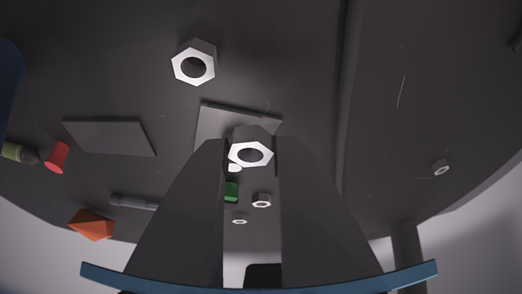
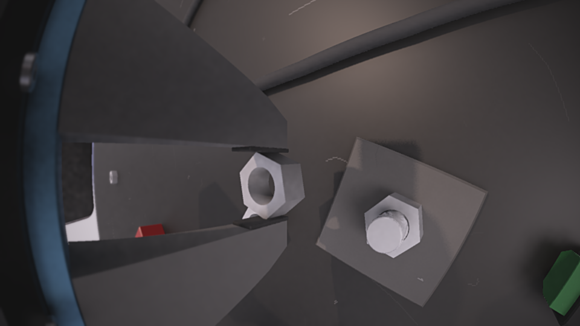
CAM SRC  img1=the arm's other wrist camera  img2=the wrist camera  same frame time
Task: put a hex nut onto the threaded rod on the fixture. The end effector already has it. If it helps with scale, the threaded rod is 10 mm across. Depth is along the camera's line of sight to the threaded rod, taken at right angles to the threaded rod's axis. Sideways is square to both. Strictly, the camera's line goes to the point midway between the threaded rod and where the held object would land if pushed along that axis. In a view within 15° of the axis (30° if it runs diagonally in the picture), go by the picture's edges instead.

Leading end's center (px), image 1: (251, 138)
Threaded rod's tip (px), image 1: (233, 167)
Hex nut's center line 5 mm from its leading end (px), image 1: (250, 148)
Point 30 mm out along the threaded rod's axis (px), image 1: (230, 223)
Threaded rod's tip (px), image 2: (383, 235)
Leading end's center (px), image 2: (281, 183)
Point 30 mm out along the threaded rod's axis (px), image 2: (326, 287)
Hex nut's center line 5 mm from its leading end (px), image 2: (269, 184)
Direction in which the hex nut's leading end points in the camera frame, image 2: [0.63, -0.04, 0.78]
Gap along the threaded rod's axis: 3.2 mm
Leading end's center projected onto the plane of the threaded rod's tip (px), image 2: (288, 182)
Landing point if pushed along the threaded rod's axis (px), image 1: (251, 131)

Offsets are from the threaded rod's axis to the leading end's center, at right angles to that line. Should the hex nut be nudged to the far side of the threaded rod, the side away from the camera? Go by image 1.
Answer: Yes

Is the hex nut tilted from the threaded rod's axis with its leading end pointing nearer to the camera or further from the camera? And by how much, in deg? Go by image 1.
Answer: 2° further

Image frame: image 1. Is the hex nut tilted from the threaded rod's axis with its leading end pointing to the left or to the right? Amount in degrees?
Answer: 3° right
